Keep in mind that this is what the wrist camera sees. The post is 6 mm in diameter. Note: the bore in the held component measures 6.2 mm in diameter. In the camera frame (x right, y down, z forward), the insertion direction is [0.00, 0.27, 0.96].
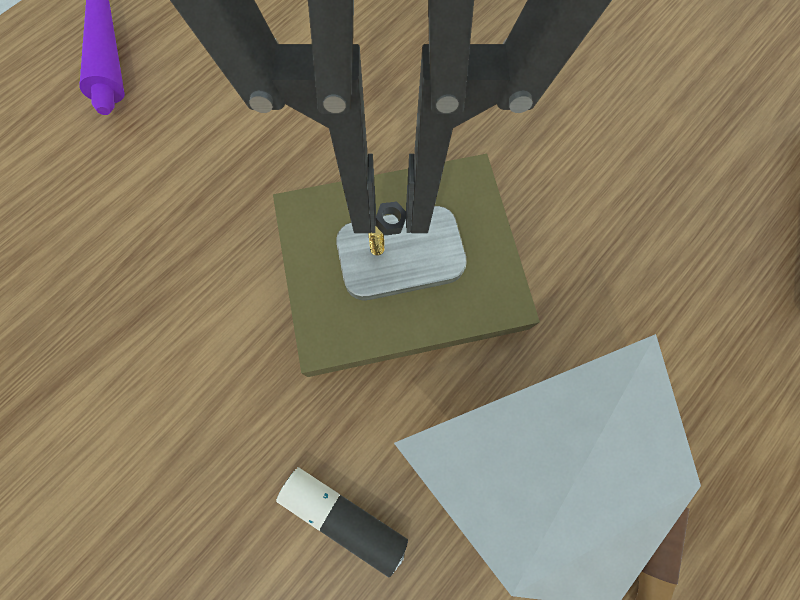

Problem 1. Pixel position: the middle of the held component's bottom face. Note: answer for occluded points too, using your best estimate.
x=389, y=222

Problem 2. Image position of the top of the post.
x=375, y=228

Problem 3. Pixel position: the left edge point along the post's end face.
x=367, y=228

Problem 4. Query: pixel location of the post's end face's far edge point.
x=375, y=220

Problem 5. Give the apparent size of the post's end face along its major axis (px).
16

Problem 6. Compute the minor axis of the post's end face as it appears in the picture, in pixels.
15

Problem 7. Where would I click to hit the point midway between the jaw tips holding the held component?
x=390, y=220

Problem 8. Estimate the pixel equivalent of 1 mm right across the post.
2.7

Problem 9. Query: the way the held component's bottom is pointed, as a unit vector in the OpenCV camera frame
[-0.15, 0.29, 0.94]

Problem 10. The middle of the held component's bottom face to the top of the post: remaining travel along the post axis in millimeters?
10 mm

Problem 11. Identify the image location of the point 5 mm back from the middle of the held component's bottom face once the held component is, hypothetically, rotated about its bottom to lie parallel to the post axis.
x=389, y=215

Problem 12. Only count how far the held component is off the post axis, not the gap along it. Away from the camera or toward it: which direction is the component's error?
Toward the camera.

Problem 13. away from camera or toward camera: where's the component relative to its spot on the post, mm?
toward camera, 3 mm
